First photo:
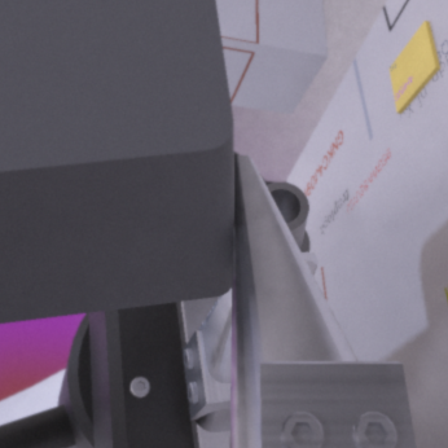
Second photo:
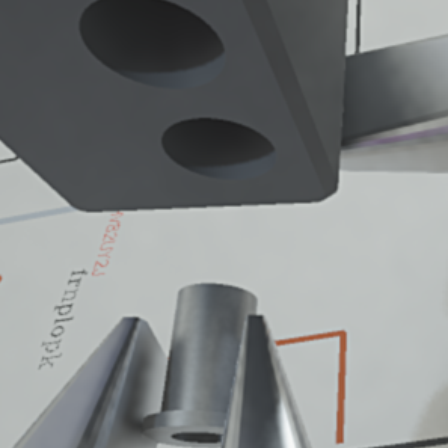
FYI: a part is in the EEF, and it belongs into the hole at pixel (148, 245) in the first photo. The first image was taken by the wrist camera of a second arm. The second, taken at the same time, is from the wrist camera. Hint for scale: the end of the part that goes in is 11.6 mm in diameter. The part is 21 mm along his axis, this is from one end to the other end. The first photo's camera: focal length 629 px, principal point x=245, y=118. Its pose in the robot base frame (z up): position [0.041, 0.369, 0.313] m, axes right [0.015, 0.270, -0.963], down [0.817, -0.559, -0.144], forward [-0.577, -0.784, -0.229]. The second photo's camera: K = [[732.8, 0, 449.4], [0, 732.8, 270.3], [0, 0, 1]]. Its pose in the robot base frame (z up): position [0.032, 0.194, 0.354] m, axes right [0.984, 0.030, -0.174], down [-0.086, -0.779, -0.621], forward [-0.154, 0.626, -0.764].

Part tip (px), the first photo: x=281, y=206
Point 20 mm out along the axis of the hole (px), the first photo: x=159, y=284
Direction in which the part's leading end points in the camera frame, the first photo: [0.01, -0.58, -0.82]
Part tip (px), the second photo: x=218, y=298
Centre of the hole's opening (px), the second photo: x=220, y=150
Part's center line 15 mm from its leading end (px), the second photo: x=206, y=396
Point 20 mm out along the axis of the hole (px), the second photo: x=199, y=306
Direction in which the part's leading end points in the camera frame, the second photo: [-0.02, -0.91, 0.41]
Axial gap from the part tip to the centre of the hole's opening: 7.8 mm
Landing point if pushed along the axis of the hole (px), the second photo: x=224, y=251
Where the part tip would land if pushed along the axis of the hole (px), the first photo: x=283, y=187
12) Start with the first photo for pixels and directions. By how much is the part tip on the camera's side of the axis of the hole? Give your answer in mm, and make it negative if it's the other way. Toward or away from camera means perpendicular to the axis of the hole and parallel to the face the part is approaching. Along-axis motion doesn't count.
-10.6
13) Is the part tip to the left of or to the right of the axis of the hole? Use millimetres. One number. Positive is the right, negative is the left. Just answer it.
26.4
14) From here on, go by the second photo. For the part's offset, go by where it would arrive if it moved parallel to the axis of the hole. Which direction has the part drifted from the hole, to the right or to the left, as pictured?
It has drifted to the right.
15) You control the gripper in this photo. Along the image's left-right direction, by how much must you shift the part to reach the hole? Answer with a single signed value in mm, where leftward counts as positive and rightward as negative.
+2.1 mm
